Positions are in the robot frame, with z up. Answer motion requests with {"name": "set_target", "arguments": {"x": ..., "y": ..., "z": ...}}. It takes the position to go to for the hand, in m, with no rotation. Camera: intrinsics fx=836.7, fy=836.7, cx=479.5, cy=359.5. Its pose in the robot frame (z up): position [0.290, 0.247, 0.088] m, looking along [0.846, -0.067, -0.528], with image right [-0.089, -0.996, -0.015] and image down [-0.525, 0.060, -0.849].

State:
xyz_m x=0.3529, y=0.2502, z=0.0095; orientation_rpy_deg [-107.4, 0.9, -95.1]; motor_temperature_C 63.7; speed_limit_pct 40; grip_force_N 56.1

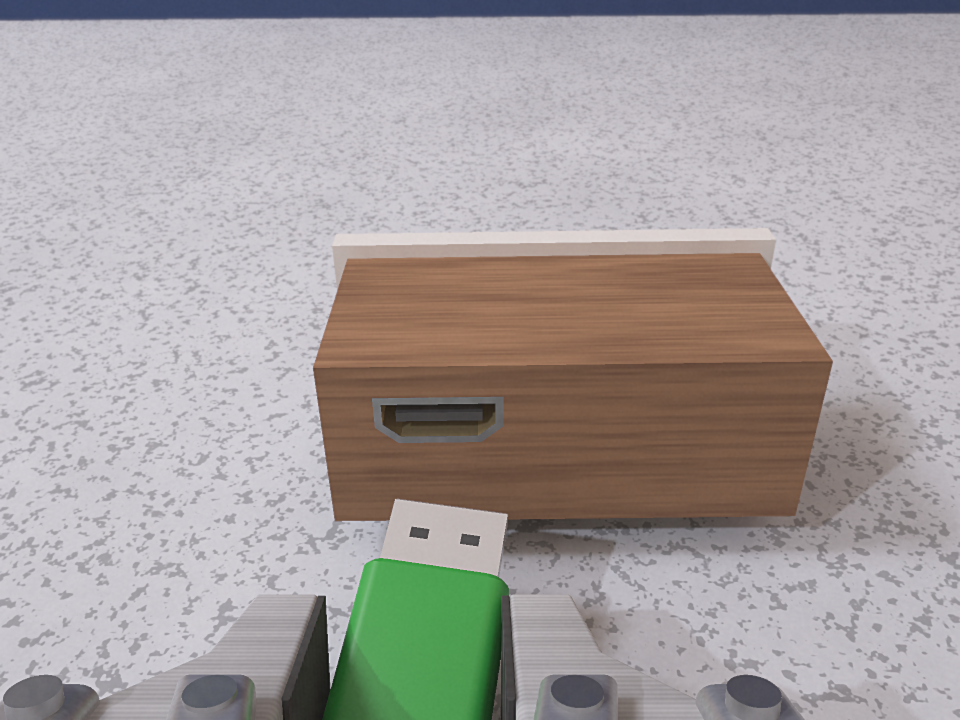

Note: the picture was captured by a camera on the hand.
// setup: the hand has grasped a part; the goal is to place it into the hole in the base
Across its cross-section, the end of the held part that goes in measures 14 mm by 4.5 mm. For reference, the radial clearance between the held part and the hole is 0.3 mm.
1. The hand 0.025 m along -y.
{"name": "set_target", "arguments": {"x": 0.3529, "y": 0.2252, "z": 0.0095}}

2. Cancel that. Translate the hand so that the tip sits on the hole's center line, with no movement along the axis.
{"name": "set_target", "arguments": {"x": 0.3531, "y": 0.2519, "z": 0.0174}}
